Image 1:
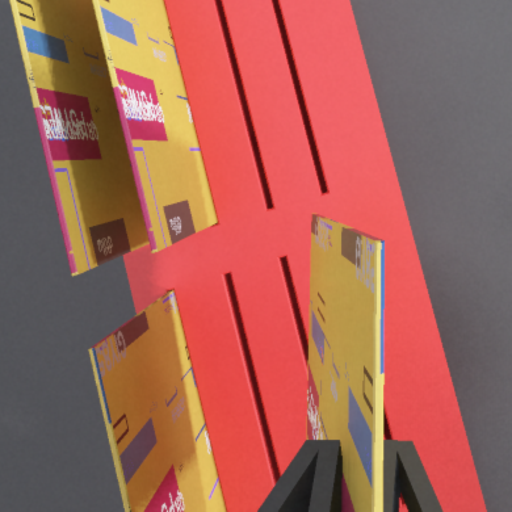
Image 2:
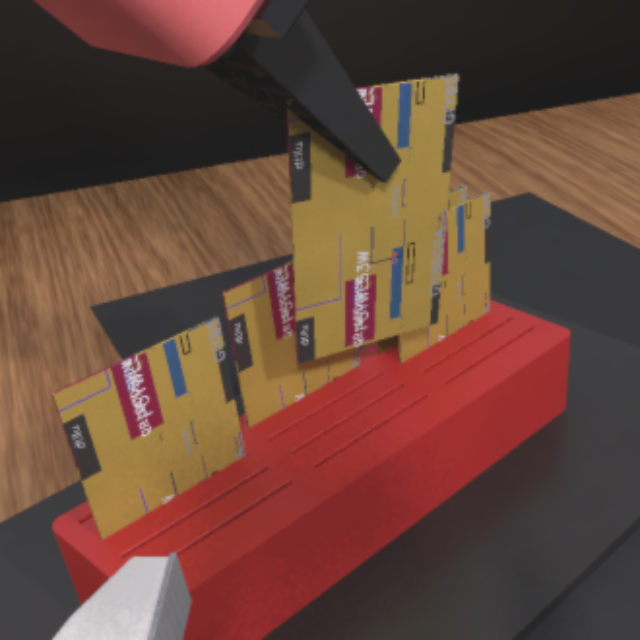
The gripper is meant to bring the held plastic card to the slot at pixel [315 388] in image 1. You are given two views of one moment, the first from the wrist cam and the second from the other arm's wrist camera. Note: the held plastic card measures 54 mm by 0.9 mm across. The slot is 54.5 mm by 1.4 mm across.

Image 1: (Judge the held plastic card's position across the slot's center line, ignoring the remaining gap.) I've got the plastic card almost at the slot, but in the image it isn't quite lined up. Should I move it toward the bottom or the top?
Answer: bottom

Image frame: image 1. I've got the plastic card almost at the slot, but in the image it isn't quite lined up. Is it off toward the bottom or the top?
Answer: top

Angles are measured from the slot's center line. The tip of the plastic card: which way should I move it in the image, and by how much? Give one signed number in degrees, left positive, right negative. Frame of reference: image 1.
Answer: -7°

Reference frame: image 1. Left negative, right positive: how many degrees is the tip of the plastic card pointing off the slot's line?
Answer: -7°

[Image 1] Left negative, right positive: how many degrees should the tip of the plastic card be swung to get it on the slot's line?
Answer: 7°

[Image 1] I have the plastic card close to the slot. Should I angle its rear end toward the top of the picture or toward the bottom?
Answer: Bottom

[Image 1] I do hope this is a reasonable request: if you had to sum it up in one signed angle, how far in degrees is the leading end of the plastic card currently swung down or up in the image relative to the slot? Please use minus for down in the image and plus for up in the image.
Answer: -2°

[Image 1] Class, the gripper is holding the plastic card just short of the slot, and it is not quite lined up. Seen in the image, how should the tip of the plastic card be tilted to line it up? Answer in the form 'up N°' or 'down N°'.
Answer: up 2°

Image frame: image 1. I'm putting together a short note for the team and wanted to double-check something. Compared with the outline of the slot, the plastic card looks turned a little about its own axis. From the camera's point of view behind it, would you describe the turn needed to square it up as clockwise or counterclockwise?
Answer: Counterclockwise

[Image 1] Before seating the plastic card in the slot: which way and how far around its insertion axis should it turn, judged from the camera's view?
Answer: counterclockwise 16°

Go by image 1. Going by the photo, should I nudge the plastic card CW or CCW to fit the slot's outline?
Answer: Nudge it 16° CCW.
